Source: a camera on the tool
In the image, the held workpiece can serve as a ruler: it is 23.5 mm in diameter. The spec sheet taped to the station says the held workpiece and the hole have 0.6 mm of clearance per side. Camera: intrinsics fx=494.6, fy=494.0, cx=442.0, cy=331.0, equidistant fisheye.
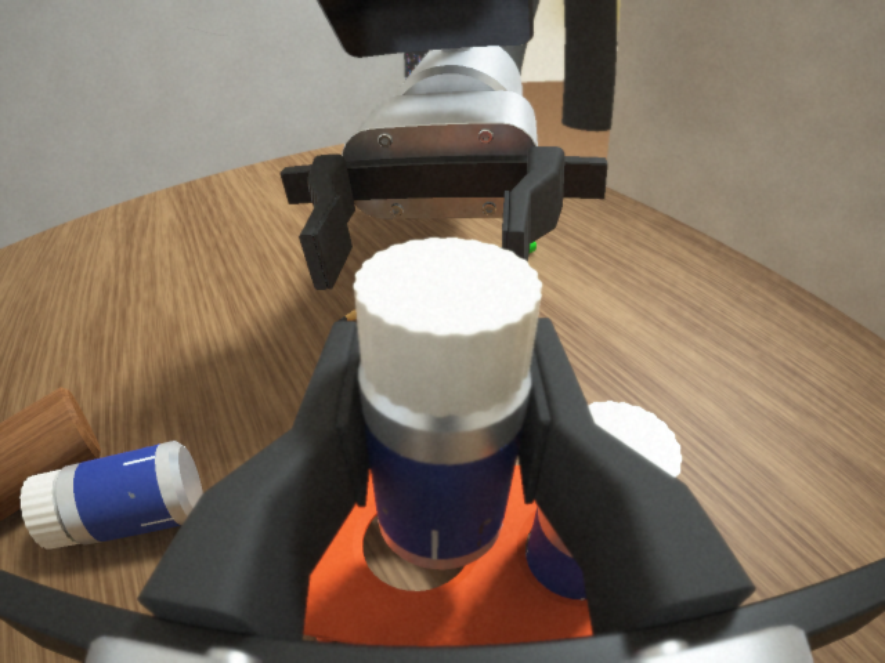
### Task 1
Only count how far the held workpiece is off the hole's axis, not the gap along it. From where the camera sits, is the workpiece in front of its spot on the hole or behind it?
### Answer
in front
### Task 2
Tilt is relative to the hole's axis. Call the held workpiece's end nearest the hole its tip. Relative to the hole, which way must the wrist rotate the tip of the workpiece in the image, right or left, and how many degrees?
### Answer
Right, 2 degrees
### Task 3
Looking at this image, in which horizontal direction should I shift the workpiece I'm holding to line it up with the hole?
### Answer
To the left.
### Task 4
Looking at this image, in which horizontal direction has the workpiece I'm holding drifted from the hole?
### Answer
To the right.
